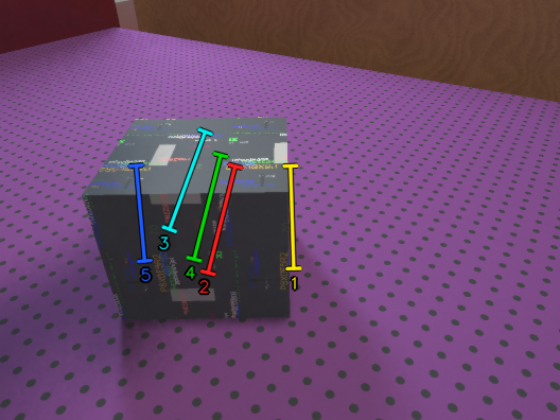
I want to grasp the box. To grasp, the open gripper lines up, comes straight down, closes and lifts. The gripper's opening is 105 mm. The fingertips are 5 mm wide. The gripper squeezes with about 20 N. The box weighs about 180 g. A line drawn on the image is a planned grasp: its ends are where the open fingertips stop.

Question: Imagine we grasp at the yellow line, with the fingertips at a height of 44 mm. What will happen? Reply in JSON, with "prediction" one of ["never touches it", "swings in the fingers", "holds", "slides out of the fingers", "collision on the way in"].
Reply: {"prediction": "holds"}
